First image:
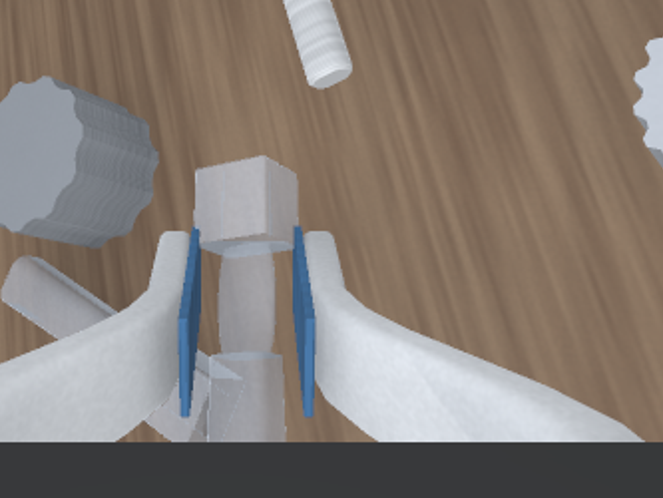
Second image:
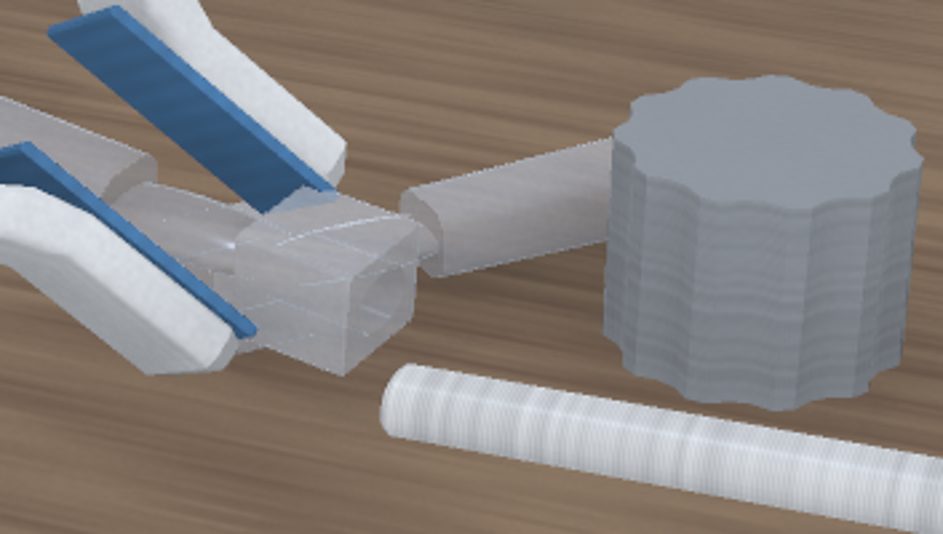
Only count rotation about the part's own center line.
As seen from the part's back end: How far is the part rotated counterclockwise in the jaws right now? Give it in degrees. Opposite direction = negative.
32
